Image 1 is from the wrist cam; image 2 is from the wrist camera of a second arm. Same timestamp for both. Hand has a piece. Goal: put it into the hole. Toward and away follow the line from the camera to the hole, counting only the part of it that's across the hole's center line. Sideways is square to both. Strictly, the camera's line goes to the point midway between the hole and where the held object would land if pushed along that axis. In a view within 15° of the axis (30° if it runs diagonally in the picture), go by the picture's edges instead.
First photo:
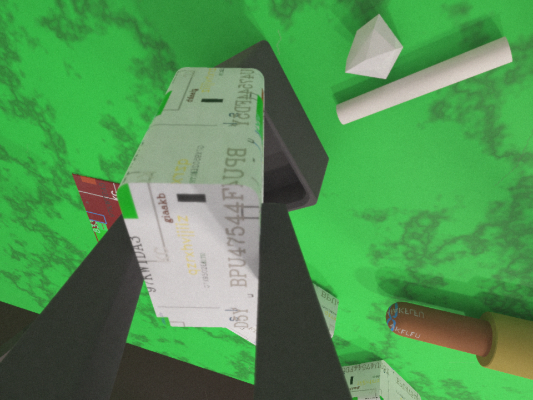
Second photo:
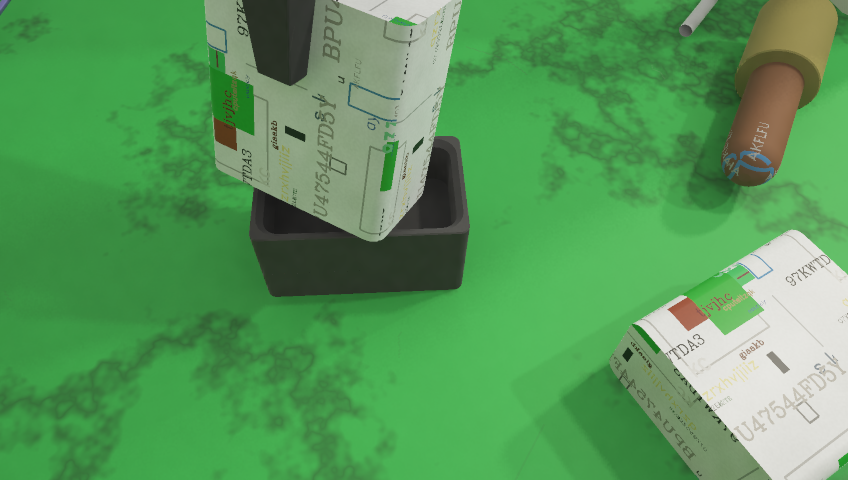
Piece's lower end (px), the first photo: [224, 140]
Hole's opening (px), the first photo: [243, 157]
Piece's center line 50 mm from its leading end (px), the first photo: [207, 226]
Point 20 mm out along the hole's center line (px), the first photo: [227, 184]
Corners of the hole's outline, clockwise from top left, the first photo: [174, 111], [237, 78], [308, 200], [248, 216]
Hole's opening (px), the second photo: [359, 184]
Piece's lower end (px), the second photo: [320, 177]
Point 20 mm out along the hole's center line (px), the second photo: [356, 142]
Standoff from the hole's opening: 5 mm
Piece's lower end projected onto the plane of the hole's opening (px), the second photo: [322, 186]
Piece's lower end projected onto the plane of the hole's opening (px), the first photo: [228, 134]
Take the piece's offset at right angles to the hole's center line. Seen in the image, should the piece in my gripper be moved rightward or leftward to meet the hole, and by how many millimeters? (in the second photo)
Rightward, 12 mm
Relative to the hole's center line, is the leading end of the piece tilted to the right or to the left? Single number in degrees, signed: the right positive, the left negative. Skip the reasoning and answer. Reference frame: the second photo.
-10
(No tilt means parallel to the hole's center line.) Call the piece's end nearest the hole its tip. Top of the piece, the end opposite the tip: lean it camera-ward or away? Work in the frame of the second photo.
Camera-ward
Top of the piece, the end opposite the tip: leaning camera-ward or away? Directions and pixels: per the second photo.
Away
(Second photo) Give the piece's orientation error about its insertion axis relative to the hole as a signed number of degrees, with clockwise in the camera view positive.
31°
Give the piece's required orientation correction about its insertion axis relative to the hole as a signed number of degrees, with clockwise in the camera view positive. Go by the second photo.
-31°
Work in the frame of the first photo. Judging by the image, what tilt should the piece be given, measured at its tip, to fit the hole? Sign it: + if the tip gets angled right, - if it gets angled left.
14°
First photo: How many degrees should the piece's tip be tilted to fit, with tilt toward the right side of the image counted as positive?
14°
